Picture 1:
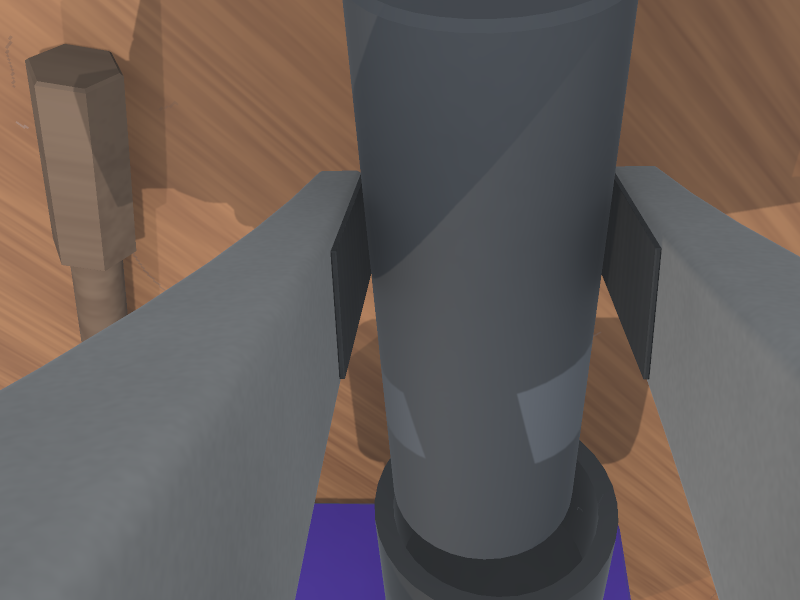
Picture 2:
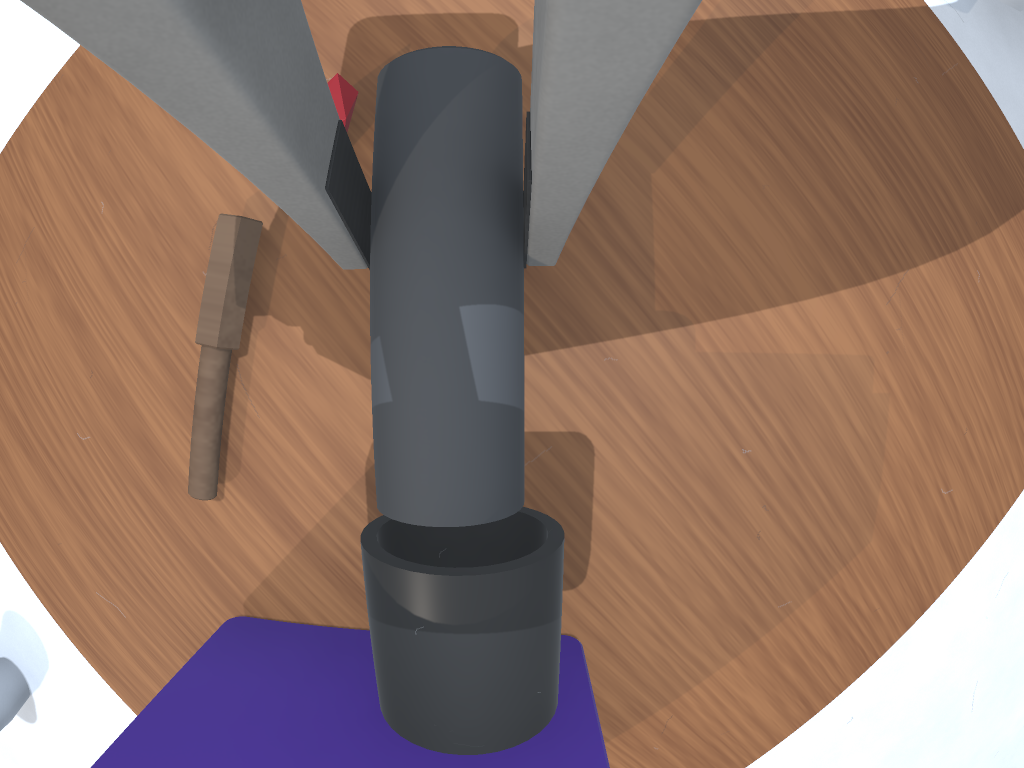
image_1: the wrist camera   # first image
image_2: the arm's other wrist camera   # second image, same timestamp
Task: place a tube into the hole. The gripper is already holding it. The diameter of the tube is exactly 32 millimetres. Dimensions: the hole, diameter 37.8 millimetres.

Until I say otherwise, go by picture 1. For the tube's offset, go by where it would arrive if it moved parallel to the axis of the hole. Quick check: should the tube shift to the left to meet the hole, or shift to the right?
It should shift to the right.
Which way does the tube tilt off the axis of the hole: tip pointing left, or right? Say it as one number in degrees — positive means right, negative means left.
0
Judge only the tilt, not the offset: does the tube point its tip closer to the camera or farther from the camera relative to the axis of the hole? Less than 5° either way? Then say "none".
none
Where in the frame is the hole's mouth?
(494, 502)
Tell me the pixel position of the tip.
(482, 479)
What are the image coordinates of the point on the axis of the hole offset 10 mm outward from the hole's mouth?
(495, 469)
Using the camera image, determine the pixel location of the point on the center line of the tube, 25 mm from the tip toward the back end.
(483, 386)
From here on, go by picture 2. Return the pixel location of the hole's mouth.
(462, 531)
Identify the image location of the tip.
(450, 501)
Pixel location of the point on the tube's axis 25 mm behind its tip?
(447, 386)
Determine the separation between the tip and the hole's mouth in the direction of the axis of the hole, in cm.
0.7
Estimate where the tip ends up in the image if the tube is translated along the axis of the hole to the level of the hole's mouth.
(451, 531)
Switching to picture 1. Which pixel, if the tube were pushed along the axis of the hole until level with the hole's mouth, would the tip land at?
(481, 502)
